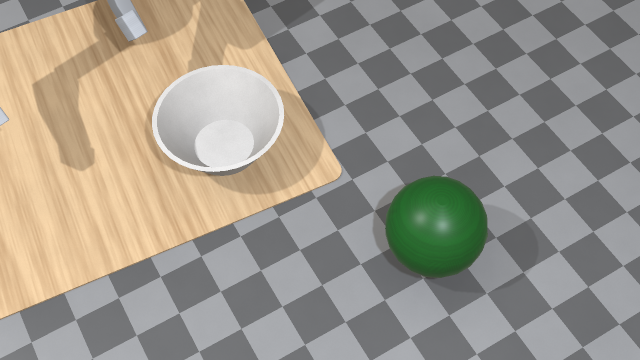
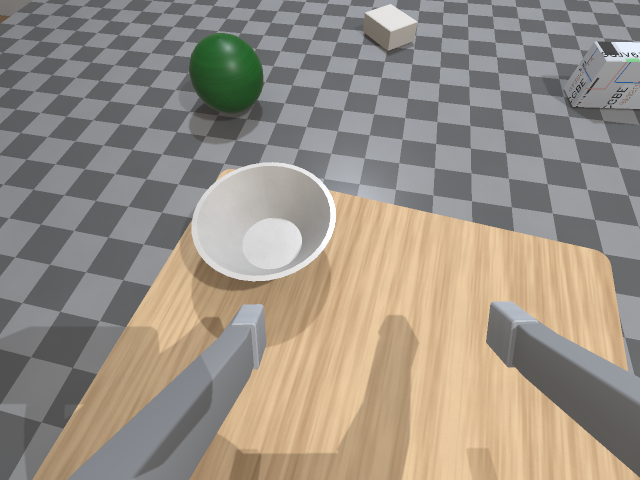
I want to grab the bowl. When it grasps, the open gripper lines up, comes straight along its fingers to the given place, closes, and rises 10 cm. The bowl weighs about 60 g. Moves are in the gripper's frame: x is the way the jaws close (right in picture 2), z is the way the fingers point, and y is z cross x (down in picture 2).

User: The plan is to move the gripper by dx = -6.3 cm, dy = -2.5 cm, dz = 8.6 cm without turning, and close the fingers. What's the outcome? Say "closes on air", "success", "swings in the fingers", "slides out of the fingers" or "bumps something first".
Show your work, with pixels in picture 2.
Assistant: Open fingertips: (195, 232) and (340, 230)
Their height above the table: 2.0 cm
Way in: clear.
The fingers overlap it by 3.6 cm from their tips.
Width at the pads: 9.0 cm
Once gripped, the pads press on it about 30° from head-on.
Weight: about 60 g
Center of mass: (269, 232)
The pads can hold that.
Answer: success

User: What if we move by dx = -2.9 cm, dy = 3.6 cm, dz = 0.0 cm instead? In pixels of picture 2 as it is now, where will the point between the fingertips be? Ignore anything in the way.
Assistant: (313, 391)

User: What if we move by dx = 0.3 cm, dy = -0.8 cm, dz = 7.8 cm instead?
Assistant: (362, 257)

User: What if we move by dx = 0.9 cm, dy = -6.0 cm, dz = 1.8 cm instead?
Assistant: (392, 187)

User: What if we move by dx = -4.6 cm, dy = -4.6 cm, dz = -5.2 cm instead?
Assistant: (238, 265)

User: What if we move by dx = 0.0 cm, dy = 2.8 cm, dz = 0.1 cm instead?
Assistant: (374, 375)

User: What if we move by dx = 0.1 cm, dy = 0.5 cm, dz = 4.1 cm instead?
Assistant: (366, 297)

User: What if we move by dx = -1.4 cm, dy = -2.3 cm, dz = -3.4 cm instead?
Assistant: (352, 312)
